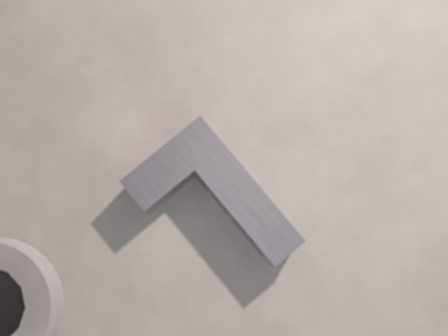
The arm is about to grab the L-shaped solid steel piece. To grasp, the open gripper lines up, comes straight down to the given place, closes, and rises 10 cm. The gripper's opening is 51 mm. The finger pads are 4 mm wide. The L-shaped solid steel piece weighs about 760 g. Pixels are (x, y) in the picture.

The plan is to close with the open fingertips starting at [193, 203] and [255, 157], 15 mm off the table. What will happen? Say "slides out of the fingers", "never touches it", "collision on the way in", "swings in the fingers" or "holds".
holds
